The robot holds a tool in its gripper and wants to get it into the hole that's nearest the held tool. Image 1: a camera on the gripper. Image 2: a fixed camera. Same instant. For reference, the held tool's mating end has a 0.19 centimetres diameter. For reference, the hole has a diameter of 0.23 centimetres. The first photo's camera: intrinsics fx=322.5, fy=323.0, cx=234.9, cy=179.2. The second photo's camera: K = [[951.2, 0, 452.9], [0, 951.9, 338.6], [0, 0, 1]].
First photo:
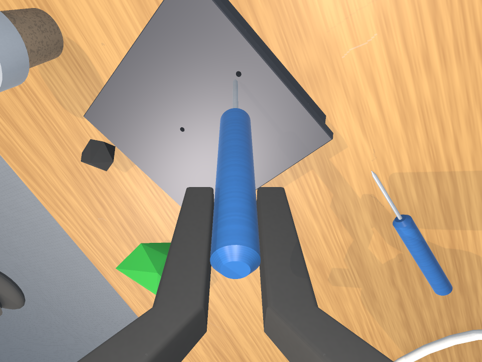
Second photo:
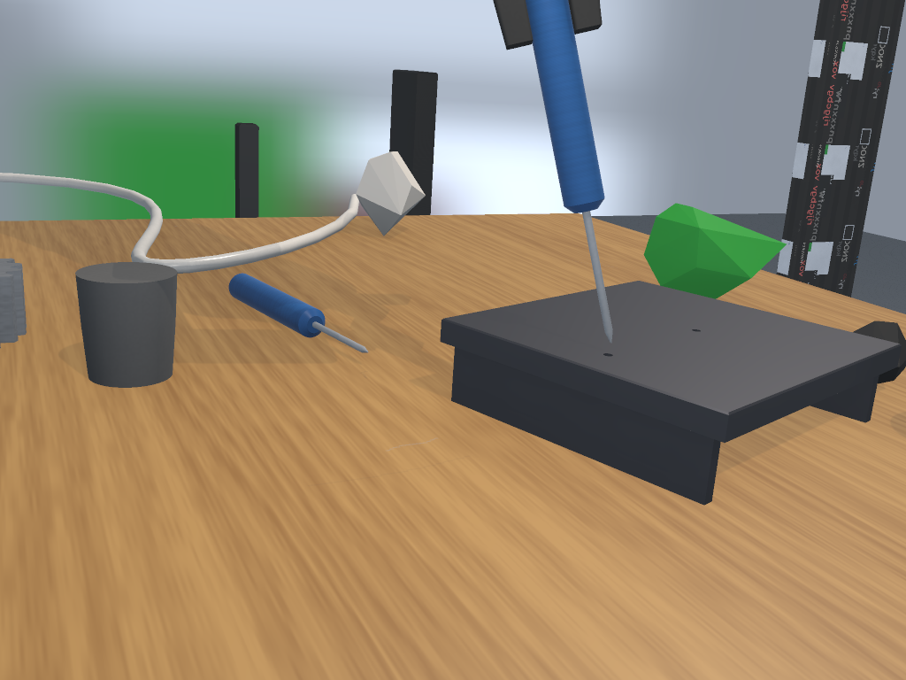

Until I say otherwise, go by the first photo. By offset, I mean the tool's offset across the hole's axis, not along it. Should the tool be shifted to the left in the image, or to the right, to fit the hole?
It should be shifted to the right.
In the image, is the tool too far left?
Yes
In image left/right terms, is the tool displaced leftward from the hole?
Yes
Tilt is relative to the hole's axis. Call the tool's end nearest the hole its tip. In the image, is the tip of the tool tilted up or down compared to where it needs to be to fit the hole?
up
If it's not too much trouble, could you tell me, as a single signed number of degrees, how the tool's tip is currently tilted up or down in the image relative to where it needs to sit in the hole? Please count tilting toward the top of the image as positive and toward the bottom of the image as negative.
+6°
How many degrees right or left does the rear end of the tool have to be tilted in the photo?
16° left.
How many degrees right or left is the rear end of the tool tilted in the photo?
16° right.
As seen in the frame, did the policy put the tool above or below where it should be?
Below
